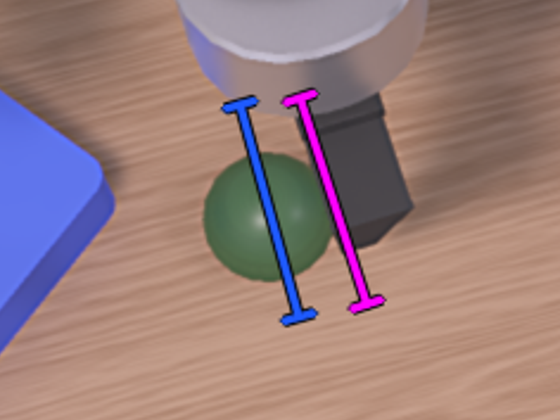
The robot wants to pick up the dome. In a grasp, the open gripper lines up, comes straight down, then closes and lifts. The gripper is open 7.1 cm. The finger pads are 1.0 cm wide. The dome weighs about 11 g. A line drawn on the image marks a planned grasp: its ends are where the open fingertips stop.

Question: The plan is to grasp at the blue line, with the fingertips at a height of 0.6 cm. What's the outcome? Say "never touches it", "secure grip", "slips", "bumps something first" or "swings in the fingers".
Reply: secure grip
